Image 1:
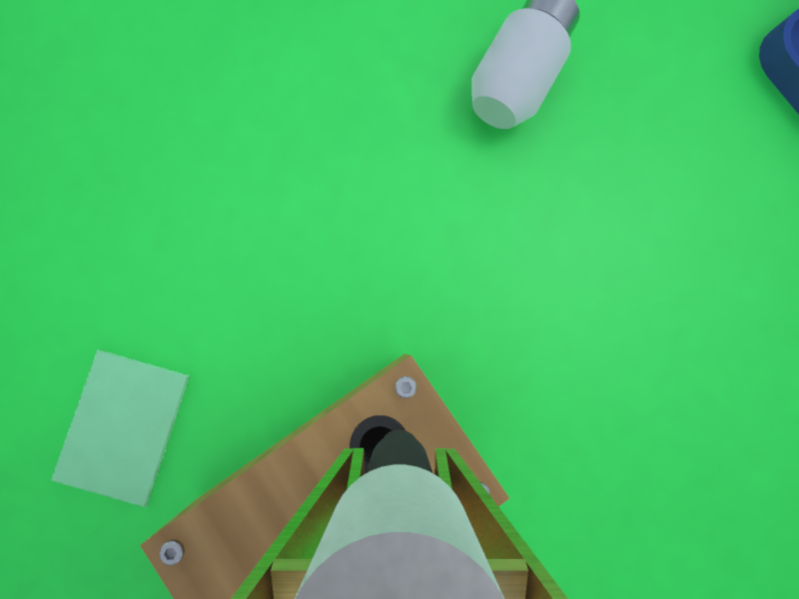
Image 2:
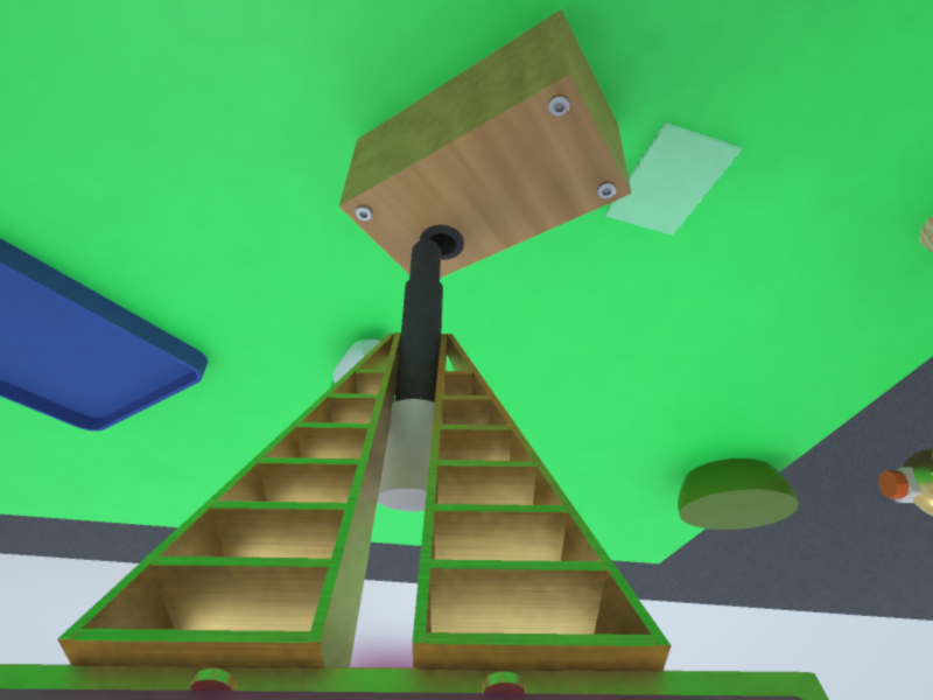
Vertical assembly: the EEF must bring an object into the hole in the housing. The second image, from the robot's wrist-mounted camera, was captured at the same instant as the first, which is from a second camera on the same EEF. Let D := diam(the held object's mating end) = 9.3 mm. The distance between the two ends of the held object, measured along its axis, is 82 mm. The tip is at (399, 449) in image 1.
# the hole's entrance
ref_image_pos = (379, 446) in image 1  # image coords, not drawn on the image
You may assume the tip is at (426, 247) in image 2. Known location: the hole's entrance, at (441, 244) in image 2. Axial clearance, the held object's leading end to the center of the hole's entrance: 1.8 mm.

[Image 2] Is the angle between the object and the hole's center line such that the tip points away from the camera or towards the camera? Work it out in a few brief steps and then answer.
If it were straight, the object would be seen about 44° from end-on
It's seen about 46° from end-on
Its back end leans 46 - 44 = 2° away from the camera, so its tip points towards the camera
Answer: Towards

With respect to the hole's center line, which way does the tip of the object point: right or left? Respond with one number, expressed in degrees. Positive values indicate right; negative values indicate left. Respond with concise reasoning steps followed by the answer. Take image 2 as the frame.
Tip at (426, 247)
50 mm back along its center line: (418, 383)
If it were straight, that would be at (410, 379)
The difference has a component of 7.8 px right
At about 3.75 px/mm, that's 7.8 / 3.75 = 2.1 mm
Its back end leans asin(2.1 / 50) = 2° that way, so its tip points left
Answer: -2
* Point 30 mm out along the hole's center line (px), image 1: (379, 481)
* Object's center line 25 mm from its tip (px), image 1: (399, 472)
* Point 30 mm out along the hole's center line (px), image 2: (434, 317)
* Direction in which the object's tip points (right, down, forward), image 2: [0.01, -0.83, 0.56]
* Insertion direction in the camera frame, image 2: [0.04, -0.81, 0.59]
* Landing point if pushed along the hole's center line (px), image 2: (427, 243)
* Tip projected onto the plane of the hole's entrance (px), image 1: (399, 447)
